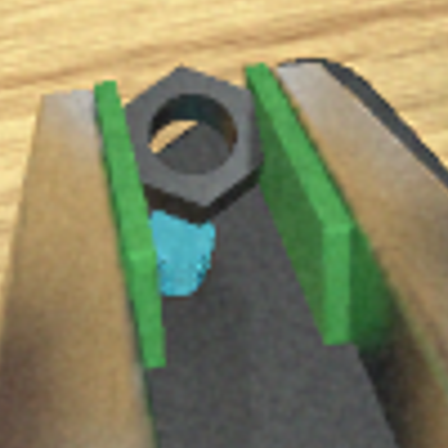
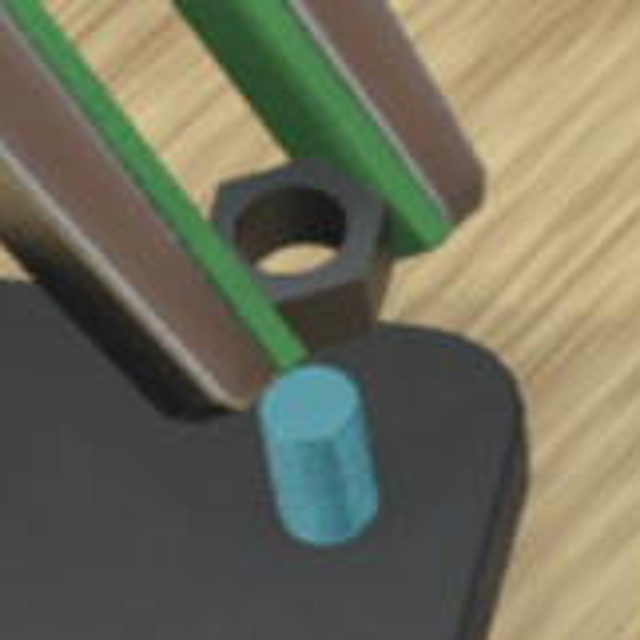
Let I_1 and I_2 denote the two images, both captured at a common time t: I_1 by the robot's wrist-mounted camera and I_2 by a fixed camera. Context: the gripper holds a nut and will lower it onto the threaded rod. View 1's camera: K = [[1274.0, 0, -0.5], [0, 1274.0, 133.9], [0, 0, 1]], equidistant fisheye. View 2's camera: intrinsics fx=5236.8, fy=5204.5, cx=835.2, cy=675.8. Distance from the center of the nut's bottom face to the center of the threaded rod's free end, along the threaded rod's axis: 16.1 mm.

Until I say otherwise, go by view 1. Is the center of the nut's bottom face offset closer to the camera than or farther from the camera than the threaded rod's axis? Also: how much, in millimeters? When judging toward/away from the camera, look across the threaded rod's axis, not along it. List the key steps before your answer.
View 1: lower end at [189, 159], threaded rod at [179, 233]
View 2: lower end at [302, 288], threaded rod at [309, 402]
Let g be the gap along the axis, d the offset away from view 1's camera, and s the offset to the right in view 1
s ≈ -0.1 mm
In view 1 it looks 7.5 mm out along the axis: 0.31 g + 0.95 d = 7.5
In view 2 it looks 8.4 mm out along the axis: 0.64 g - 0.71 d - 0.29 s = 8.4
Solving: g = 16.0 mm, d = 2.7 mm
So: 2.7 mm farther
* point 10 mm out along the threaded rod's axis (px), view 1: [183, 203]
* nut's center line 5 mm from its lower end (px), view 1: [191, 140]
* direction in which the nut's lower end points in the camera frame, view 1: [0.08, 0.38, 0.92]
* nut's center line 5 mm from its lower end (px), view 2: [294, 245]
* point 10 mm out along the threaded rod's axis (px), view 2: [294, 319]
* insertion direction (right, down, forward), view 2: [0.04, 0.59, 0.81]
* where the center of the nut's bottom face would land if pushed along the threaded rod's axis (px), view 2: [327, 423]
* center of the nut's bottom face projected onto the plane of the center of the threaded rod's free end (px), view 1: [182, 211]
